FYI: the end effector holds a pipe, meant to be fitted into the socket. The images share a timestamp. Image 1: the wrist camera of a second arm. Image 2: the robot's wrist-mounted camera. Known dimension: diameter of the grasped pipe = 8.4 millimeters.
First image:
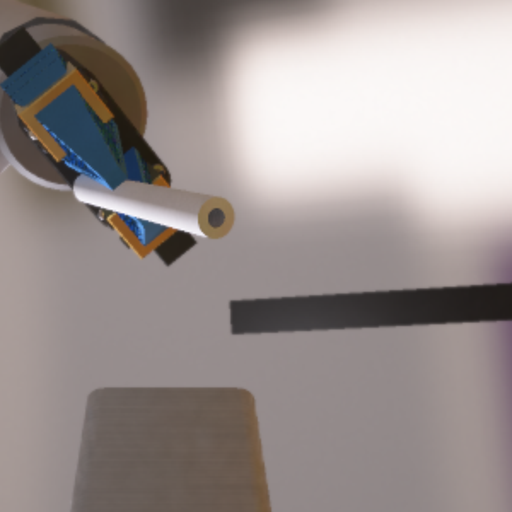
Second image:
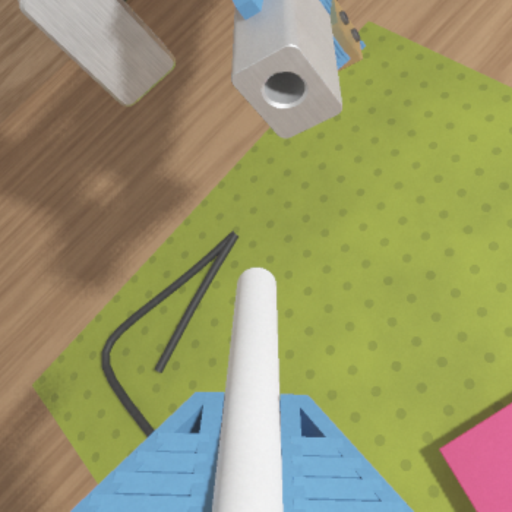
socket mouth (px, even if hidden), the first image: (159, 437)
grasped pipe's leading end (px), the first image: (216, 217)
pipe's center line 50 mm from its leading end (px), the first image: (119, 195)
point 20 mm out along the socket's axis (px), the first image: (160, 358)
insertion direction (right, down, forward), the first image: [0.00, 0.44, -0.90]
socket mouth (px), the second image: (284, 90)
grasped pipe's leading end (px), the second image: (256, 285)
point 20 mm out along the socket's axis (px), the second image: (287, 146)
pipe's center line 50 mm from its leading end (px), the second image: (250, 432)
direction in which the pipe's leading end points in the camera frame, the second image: [-0.02, -0.22, 0.97]
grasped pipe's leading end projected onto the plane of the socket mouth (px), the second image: (257, 142)
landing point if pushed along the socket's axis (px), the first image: (233, 354)
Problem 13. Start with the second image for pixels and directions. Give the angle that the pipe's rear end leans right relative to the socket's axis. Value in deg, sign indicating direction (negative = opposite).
0
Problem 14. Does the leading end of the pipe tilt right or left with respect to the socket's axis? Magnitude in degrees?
0 deg
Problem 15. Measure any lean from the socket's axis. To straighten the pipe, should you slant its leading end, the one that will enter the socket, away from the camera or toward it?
toward
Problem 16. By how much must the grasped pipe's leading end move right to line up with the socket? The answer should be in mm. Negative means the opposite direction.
7.2
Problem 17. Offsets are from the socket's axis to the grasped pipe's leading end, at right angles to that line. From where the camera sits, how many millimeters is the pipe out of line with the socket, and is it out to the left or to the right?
7.2 mm, to the left
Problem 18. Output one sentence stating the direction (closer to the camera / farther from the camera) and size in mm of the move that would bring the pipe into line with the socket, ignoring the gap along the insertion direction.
Move it 17.3 mm closer to the camera.
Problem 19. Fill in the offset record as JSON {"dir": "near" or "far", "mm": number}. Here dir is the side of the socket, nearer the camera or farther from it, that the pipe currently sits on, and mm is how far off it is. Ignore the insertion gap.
{"dir": "far", "mm": 17.3}
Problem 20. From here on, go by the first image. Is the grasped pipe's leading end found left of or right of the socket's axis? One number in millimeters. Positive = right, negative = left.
11.5
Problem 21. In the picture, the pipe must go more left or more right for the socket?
More left
